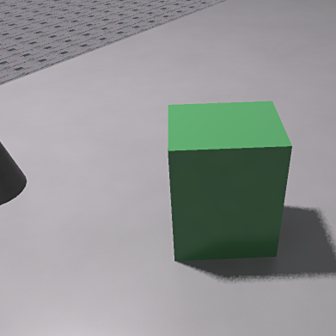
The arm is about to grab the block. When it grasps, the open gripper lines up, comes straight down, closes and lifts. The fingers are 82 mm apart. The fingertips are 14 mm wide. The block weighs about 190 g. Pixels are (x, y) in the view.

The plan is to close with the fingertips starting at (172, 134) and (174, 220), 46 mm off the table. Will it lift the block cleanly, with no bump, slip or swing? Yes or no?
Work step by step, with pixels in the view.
Way in: clear.
The fingers overlap it by 29 mm from their tips.
Width at the pads: 48 mm
Once gripped, the pads press on it head-on.
Weight: about 190 g
Center of mass: (223, 181), 28 mm horizontally from the middle of where it's gripped
The pads can hold that.
Answer: Yes
